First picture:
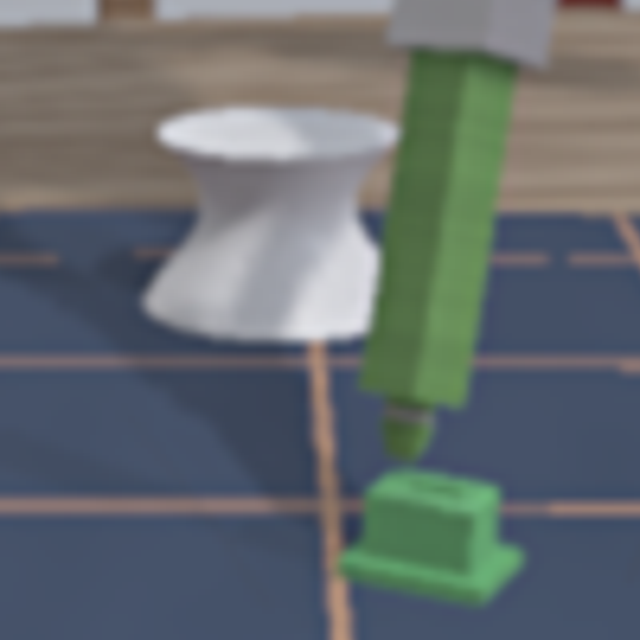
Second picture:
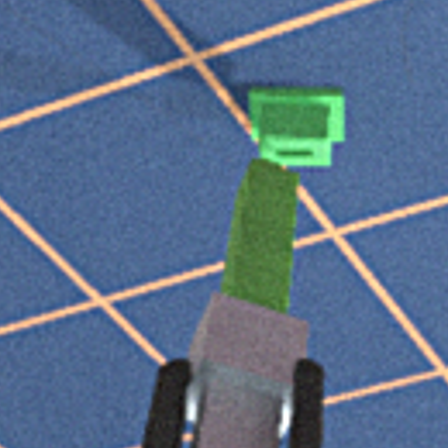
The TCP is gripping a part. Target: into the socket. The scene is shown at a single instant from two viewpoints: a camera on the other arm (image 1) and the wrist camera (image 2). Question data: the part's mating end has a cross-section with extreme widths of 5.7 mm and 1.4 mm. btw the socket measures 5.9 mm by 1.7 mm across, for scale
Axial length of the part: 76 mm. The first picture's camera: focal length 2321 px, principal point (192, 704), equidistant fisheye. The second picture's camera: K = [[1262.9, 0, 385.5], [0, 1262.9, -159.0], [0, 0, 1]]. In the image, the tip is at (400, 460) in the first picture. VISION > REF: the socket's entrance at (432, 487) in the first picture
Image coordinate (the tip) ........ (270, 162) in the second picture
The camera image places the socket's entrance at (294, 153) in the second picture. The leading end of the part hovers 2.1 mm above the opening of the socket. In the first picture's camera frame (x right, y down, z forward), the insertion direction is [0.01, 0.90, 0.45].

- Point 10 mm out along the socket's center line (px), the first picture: (436, 389)
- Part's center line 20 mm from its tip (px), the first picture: (433, 256)
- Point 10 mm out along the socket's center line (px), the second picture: (290, 205)
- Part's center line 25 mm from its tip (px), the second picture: (258, 261)
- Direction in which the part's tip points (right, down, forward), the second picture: [-0.02, -0.31, 0.95]
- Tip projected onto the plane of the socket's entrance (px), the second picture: (271, 151)
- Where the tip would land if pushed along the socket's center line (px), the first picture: (399, 480)
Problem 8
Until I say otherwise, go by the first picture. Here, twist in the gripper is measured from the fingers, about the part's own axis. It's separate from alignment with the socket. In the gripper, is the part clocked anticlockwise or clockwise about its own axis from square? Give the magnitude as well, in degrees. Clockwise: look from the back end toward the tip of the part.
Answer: Unclear from this view: somewhere between 36 degrees clockwise and 5 degrees clockwise. A closer look or another angle would help.
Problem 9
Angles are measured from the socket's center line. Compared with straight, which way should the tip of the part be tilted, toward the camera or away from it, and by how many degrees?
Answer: Away from the camera, 17°
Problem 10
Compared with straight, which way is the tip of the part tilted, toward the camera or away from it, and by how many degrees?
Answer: Toward the camera, 17°
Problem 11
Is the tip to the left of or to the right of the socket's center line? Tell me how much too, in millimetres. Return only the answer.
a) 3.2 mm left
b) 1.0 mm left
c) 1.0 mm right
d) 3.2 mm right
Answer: a
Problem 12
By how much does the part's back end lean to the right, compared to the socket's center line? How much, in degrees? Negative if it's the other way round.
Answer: 8
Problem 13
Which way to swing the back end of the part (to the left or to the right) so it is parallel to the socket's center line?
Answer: Left
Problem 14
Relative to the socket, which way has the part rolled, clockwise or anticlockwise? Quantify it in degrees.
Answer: Unclear from this view: somewhere between 34 degrees clockwise and 3 degrees clockwise. I'd look again from closer, or from another side.
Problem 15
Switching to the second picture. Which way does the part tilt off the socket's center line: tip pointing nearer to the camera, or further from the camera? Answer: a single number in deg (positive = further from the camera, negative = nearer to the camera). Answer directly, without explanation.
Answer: 19
